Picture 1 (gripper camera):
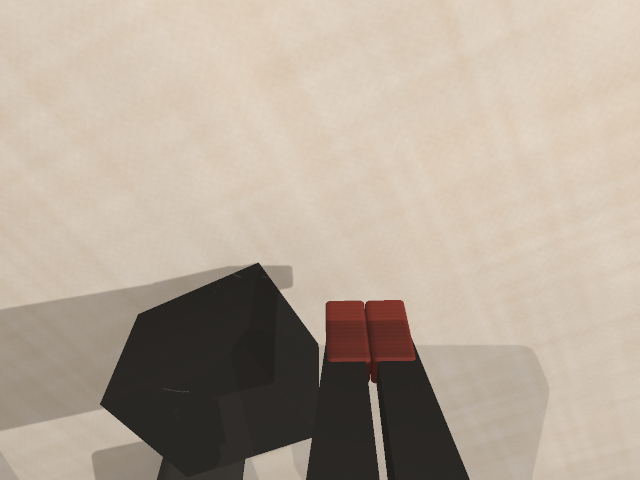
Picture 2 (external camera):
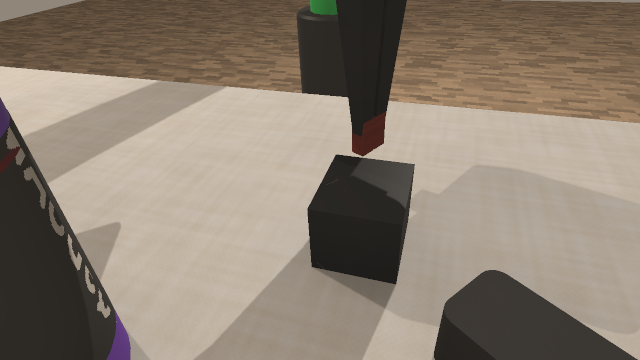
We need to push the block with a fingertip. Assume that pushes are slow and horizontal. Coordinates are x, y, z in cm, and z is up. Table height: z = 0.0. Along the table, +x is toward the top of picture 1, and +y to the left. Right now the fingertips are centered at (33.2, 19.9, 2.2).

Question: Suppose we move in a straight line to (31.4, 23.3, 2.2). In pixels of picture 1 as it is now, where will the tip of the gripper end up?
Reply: (220, 368)

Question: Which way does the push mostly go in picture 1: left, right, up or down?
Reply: left

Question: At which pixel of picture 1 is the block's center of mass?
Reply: (222, 370)

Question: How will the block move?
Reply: It slides, and turns counterclockwise by about 25° (seen from above).
